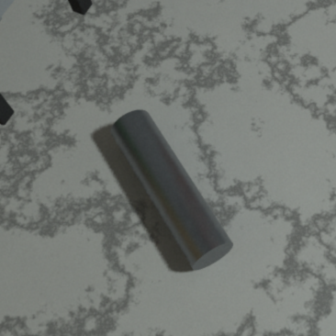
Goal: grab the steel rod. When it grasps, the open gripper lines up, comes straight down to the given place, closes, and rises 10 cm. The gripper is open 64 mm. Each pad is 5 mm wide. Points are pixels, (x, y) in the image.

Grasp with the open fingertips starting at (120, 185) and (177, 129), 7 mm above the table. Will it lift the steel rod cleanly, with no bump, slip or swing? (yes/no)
no
